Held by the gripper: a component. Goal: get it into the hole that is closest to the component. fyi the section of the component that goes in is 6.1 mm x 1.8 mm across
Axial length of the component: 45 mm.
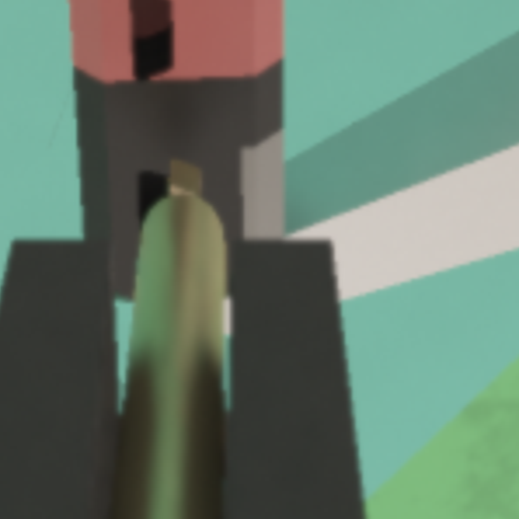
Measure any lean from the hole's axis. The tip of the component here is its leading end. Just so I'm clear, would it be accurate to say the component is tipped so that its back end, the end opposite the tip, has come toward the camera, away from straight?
Yes
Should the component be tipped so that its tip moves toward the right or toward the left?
Its tip should move toward the left.
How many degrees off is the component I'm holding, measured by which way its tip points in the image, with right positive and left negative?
4°
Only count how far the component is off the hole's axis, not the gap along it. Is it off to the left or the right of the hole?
right
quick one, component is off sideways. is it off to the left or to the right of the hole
to the right
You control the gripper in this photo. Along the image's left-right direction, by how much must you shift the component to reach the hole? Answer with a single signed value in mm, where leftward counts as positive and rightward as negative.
+1.7 mm
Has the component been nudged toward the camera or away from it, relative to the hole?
Toward it
